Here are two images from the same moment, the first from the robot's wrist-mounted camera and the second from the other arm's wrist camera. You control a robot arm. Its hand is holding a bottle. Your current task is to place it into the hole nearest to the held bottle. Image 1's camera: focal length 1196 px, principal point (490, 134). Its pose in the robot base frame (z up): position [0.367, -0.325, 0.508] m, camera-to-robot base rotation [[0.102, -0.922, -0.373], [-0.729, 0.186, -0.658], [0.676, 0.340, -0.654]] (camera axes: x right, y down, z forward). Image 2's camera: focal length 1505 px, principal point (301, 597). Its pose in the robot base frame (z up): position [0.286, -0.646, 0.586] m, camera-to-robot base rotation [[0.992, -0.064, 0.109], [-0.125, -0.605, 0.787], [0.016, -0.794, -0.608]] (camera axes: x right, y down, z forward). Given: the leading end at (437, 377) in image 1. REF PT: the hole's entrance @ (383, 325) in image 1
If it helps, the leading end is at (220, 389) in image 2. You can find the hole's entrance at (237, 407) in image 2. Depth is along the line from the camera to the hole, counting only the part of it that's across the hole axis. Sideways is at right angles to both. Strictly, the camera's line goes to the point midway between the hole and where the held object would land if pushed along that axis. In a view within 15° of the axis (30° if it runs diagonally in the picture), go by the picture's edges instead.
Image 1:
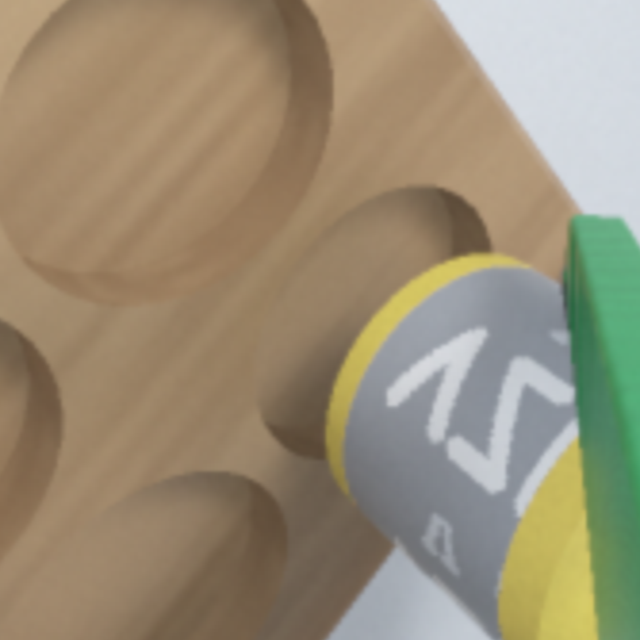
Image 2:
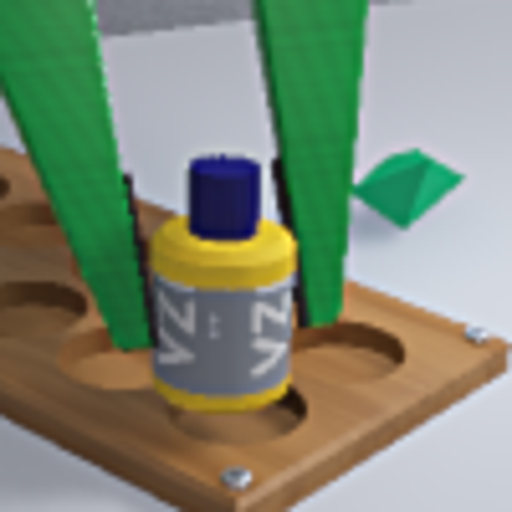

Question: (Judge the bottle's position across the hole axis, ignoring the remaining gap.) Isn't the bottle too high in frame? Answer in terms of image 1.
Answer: No

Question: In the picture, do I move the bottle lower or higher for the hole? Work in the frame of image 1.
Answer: Move it higher in the picture.

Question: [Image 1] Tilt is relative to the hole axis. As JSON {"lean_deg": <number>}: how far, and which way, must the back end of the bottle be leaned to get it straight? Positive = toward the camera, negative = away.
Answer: {"lean_deg": -5}

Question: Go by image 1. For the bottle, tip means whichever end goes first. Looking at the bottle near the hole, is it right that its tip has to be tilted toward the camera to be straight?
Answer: Yes

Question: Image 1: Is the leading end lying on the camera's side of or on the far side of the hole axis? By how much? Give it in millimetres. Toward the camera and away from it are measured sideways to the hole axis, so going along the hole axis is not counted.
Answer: 4 mm to the far side

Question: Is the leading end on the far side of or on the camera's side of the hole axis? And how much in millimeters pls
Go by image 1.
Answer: 4 mm to the far side
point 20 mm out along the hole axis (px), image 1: (533, 433)
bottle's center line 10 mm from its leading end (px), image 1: (505, 430)
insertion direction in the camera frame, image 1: [-0.68, -0.34, 0.65]
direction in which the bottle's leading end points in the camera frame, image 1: [-0.62, -0.31, 0.72]
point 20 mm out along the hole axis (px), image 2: (236, 315)
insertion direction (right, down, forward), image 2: [-0.02, 0.79, 0.61]
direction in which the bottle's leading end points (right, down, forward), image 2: [-0.05, 0.84, 0.54]
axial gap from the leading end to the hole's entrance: 6 mm
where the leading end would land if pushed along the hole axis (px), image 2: (220, 414)
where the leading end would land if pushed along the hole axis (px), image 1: (399, 349)
